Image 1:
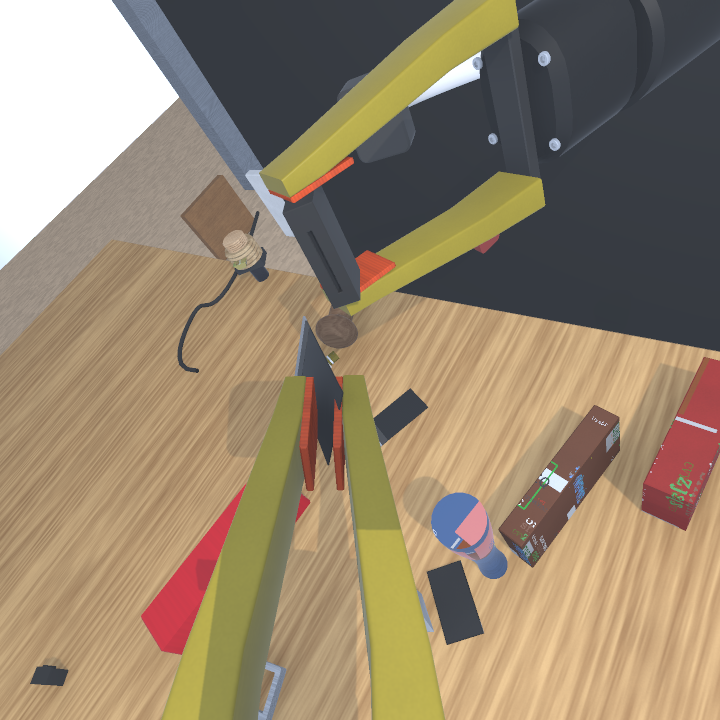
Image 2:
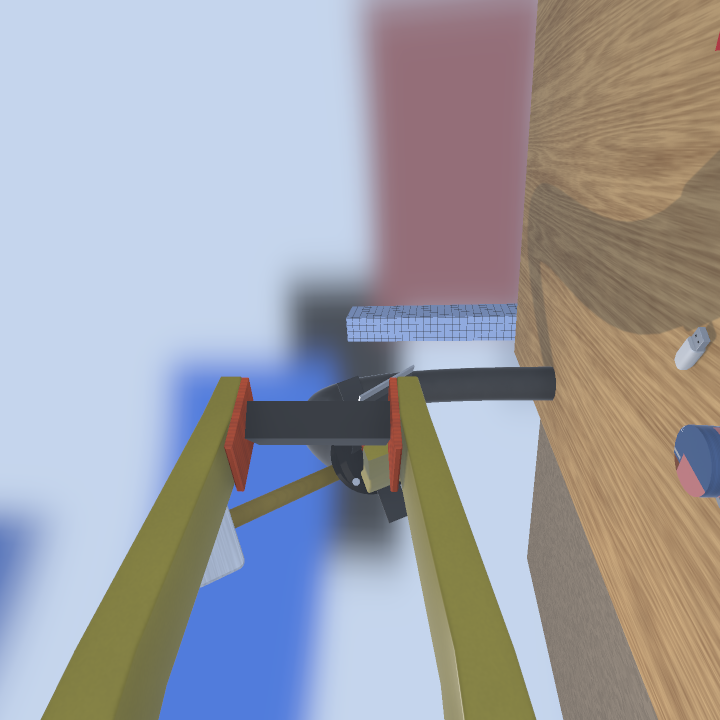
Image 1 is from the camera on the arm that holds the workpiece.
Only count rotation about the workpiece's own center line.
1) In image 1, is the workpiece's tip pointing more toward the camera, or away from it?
Away
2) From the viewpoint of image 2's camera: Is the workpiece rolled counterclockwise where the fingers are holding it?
Yes
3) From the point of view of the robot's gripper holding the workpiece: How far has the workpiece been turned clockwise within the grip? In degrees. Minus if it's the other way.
12.3
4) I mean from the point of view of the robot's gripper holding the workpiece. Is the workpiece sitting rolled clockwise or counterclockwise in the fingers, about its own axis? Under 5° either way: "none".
Clockwise
